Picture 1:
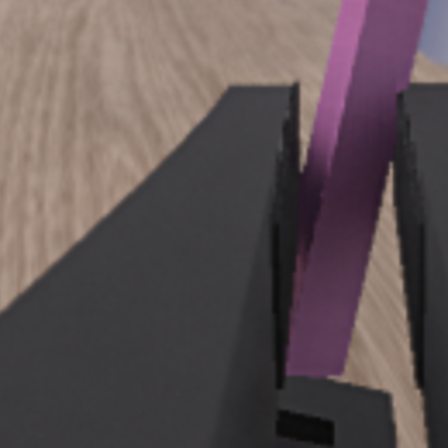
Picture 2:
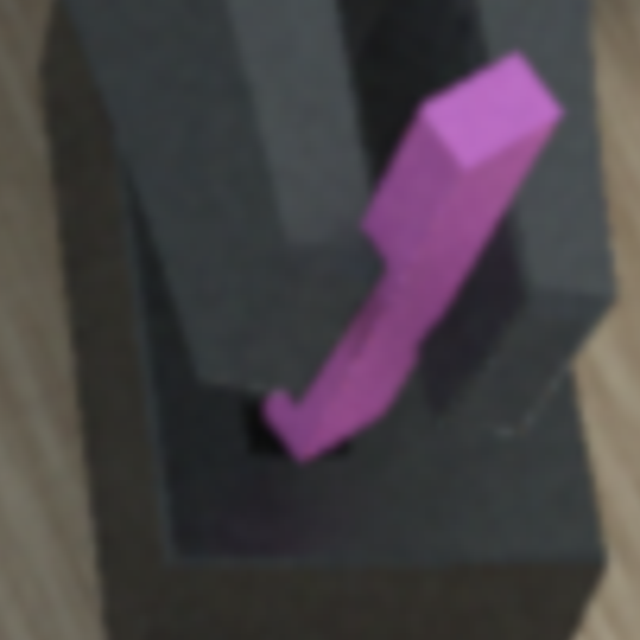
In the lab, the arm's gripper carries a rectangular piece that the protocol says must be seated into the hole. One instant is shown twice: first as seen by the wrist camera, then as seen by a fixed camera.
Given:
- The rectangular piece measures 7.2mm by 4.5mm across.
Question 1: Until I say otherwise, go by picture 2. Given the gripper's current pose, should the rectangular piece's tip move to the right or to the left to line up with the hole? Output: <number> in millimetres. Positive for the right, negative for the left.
-1.4
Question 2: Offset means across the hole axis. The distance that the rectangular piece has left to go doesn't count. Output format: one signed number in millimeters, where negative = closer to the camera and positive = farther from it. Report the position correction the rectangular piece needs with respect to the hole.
1.5
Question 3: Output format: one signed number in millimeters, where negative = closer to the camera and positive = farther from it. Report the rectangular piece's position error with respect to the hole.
-1.5
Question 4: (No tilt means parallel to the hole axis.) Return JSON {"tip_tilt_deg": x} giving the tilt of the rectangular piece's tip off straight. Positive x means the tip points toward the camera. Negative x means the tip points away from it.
{"tip_tilt_deg": -11}
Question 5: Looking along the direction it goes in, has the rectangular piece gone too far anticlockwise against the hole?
Yes
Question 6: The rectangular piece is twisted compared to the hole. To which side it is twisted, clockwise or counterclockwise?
Counterclockwise
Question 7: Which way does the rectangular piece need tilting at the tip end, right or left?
Right
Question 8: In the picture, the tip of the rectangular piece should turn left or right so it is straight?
right
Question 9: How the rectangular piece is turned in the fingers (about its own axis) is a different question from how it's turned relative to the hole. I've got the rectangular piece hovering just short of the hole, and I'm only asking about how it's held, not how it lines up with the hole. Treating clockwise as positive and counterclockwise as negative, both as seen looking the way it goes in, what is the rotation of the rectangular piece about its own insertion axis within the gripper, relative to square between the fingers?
-34°
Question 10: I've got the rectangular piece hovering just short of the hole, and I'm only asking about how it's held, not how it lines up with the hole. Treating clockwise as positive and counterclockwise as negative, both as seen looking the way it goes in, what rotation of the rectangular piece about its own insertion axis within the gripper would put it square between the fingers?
34°
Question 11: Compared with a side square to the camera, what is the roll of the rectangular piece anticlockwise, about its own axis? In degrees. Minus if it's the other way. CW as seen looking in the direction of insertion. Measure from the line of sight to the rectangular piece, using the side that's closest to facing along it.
-28
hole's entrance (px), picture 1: [296, 425]
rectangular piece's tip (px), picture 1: [301, 367]
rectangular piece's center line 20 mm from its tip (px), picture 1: [347, 165]
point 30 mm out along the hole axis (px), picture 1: [372, 130]
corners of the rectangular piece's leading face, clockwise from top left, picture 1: [258, 358], [319, 360], [343, 377], [281, 375]
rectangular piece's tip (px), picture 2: [324, 409]
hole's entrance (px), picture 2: [296, 427]
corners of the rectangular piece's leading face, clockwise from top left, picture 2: [263, 408], [347, 358], [385, 411], [301, 461]
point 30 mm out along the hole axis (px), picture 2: [385, 155]
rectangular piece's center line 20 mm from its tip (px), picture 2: [394, 285]
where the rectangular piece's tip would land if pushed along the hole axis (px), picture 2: [310, 451]
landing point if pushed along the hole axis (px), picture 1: [289, 413]
